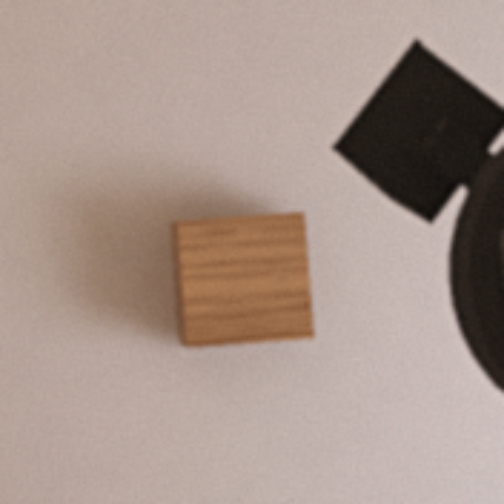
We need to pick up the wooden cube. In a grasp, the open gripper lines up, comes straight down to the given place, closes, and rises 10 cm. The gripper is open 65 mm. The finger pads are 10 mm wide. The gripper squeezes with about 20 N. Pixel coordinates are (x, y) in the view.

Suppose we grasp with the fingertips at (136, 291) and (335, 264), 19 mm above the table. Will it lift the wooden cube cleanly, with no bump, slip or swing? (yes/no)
yes
